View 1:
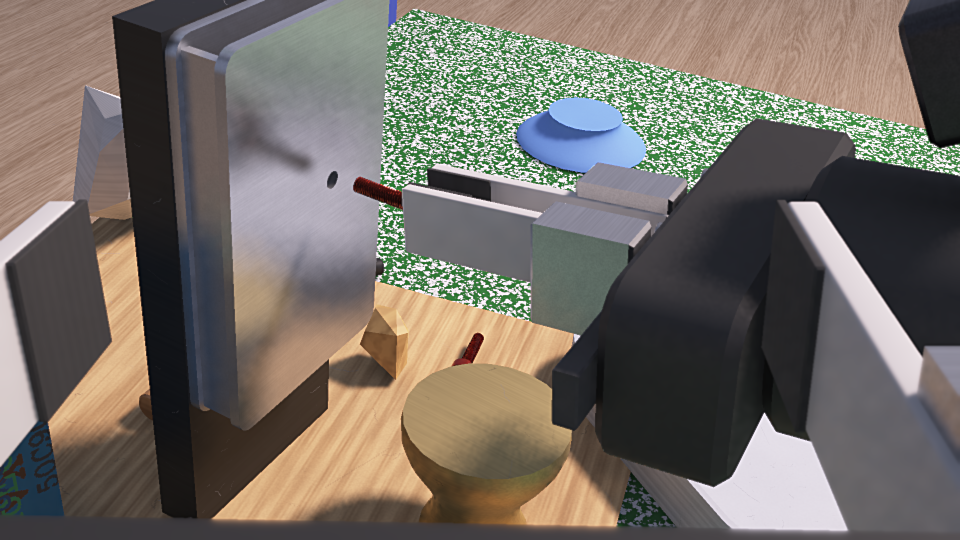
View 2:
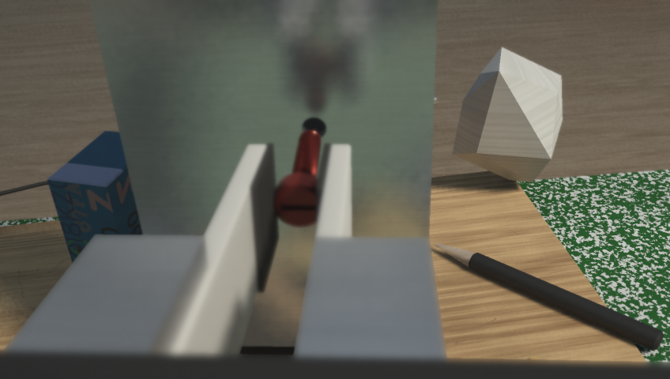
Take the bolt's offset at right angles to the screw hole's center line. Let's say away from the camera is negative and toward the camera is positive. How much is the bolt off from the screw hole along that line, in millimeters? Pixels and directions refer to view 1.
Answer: +1.0 mm
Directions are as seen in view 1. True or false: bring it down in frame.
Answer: True
